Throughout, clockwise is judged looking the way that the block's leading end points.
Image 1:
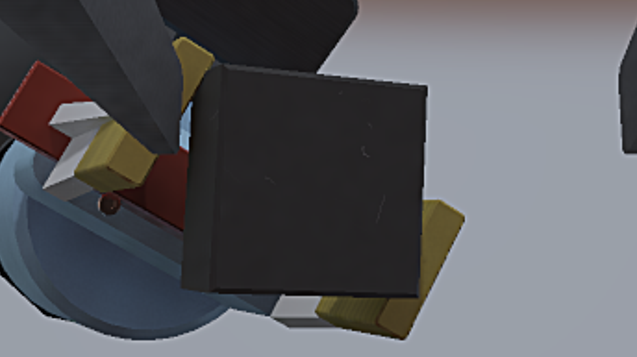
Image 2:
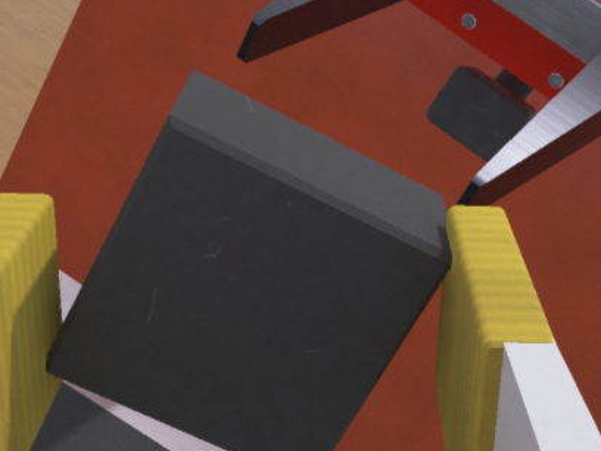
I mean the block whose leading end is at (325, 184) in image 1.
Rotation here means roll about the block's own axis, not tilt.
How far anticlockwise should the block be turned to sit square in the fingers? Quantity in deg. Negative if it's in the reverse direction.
27

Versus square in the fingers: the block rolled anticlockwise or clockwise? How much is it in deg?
clockwise, 27°

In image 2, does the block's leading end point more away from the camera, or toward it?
away
